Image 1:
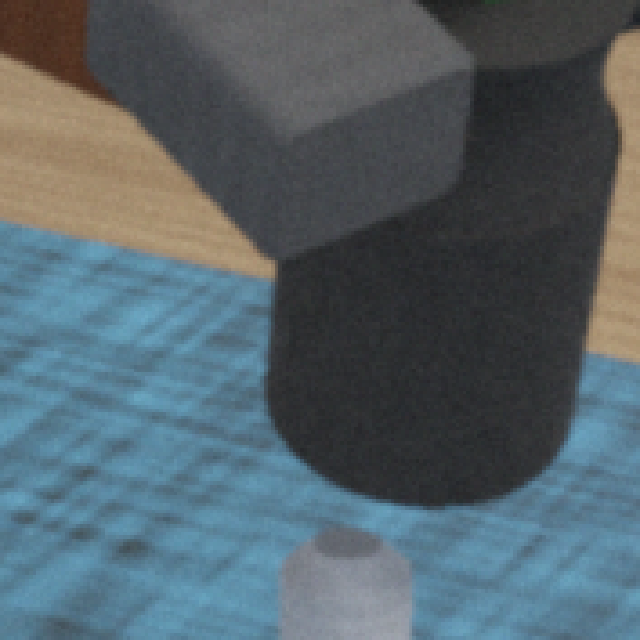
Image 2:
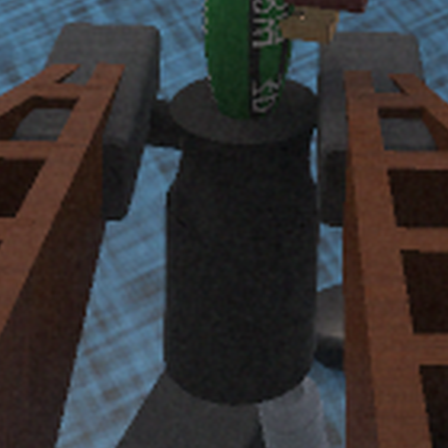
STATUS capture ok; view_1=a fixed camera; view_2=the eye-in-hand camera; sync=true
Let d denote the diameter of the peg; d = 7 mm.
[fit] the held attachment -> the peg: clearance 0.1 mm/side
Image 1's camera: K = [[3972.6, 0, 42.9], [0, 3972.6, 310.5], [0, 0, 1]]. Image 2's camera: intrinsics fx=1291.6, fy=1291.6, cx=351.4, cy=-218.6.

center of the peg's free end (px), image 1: (346, 543)
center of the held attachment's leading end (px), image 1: (417, 399)
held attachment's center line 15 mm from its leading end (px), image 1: (447, 187)
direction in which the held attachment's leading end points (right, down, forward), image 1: [-0.03, 0.72, 0.70]
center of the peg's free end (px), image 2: (287, 391)
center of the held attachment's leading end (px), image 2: (239, 355)
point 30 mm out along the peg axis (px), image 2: (254, 207)
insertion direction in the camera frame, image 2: [0.08, 0.85, 0.52]
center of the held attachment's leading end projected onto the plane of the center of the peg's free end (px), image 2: (247, 395)
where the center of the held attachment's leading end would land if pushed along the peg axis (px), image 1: (414, 520)

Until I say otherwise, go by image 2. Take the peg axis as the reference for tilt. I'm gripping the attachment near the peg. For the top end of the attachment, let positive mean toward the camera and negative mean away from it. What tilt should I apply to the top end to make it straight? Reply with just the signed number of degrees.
16

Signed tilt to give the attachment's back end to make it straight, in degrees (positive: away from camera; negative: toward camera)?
-16°
